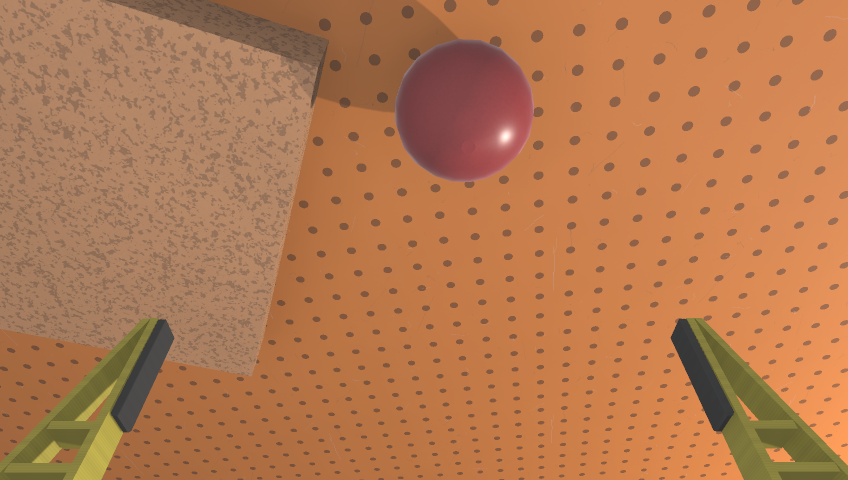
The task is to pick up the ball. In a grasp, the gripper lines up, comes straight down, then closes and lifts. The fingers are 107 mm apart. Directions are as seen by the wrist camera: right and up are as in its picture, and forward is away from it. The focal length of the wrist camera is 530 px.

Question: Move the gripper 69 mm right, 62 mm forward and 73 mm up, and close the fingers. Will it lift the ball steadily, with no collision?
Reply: No.

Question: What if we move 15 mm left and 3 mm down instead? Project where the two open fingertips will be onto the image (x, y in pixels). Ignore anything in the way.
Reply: (102, 342) and (605, 341)
